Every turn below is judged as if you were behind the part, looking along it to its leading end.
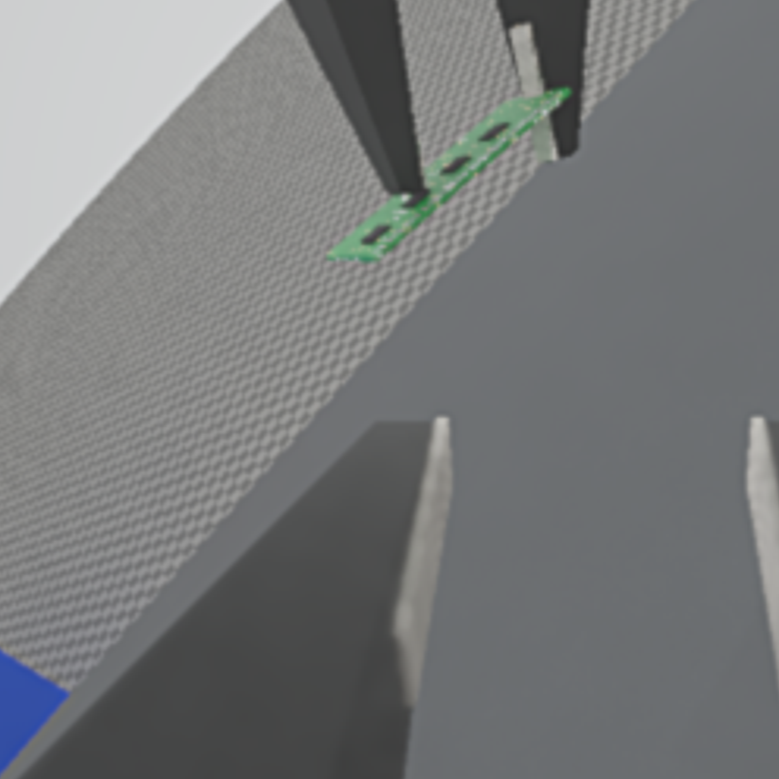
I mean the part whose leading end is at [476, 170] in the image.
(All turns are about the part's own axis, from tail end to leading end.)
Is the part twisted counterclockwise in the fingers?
no
